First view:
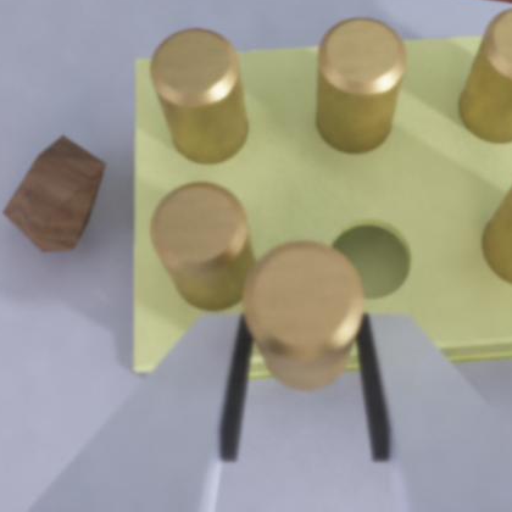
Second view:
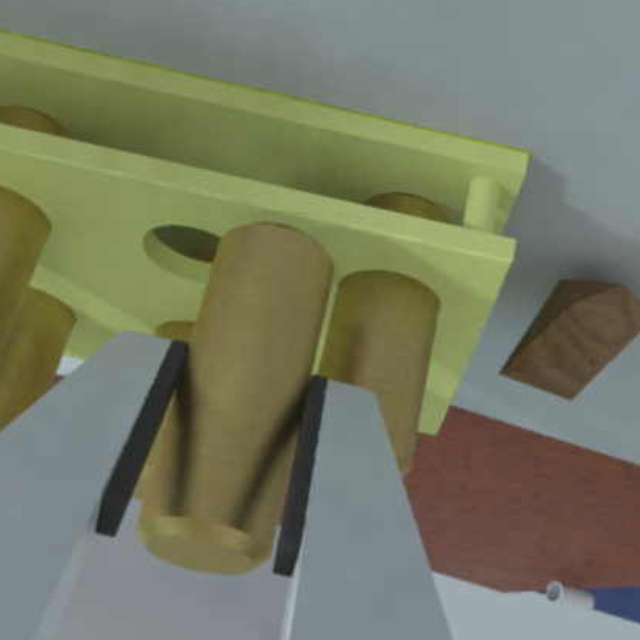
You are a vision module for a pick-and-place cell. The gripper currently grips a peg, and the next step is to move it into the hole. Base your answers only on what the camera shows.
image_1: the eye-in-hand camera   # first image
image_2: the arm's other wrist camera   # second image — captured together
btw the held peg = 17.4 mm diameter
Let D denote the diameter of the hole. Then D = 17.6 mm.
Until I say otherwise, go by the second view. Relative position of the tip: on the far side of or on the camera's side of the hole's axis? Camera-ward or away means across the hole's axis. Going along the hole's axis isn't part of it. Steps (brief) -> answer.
The second view: tip at (279, 250), hole at (194, 255)
The first view: tip at (306, 345), hole at (369, 258)
Let g be the gap along the axis, d the offset away from the second view's camera, and s the offset to the right in the second view
s ≈ 12.2 mm
In the second view it looks -4.5 mm out along the axis: 0.87 g + 0.49 d - 0.02 s = -4.5
In the first view it looks -19.6 mm out along the axis: 0.29 g + 0.94 d - 0.2 s = -19.6
Solving: g = 6.5 mm, d = -20.3 mm
So: Camera's side

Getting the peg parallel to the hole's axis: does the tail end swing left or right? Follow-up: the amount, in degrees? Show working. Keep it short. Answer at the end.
Tip at (279, 250)
30 mm back along its center line: (231, 432)
If it were straight, that would be at (228, 434)
The difference has a component of 2.1 px right
At about 7.52 px/mm, that's 2.1 / 7.52 = 0.3 mm
Its tail end leans asin(0.3 / 30) = 1° that way, so its tip points left
So: Left, 1°

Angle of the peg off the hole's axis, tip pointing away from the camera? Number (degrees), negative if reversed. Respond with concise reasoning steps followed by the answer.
If it were straight, the peg would be seen about 59° from end-on
It's seen about 57° from end-on
Its tail end leans 59 - 57 = 2° towards the camera, so its tip points away from the camera
So: 2
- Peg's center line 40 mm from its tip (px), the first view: (303, 306)
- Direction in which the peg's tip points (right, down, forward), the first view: [0.01, 0.37, 0.93]
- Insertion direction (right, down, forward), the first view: [0.00, 0.40, 0.92]
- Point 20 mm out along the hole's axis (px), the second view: (161, 362)
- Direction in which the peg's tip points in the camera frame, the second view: [0.14, -0.84, 0.52]
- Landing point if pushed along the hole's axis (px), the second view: (288, 215)
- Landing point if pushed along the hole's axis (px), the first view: (306, 351)

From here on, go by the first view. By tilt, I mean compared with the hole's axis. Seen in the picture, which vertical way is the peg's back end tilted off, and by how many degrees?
Down, 2°

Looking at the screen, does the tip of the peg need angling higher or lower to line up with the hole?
Lower

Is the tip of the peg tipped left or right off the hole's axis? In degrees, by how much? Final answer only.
Right, 1°
